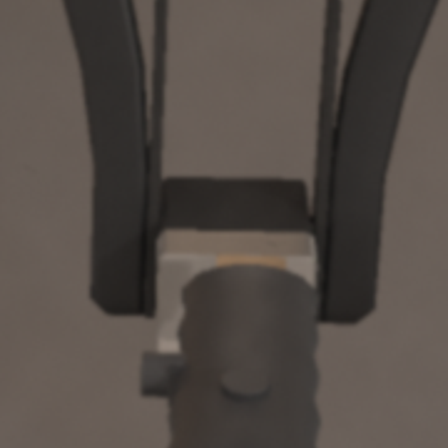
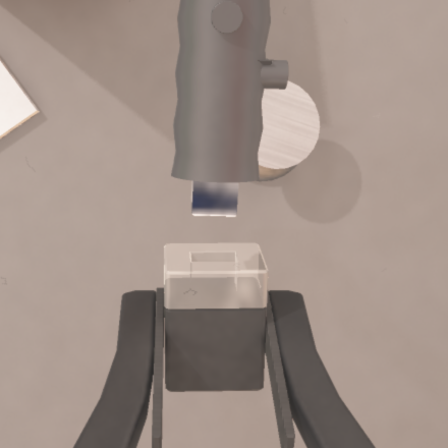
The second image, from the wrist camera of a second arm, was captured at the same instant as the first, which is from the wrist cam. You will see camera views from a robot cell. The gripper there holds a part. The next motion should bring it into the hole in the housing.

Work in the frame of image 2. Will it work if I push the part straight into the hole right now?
No. Swing the part's rear end 2° to the left and 2° toward the viewer, pivoting on its tip. Shift the part 11.3 mm away from the viewer. Then push it straight in.
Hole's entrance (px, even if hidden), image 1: (235, 315)
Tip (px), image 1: (250, 271)
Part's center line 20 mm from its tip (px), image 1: (246, 365)
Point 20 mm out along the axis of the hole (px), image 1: (238, 399)
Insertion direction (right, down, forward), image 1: [0.03, -0.52, 0.85]
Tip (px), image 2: (213, 212)
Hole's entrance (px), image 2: (213, 256)
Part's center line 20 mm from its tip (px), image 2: (220, 89)
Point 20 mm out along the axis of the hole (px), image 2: (215, 148)
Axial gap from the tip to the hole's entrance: 12.0 mm
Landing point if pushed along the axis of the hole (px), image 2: (212, 280)
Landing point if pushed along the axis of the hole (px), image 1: (248, 225)
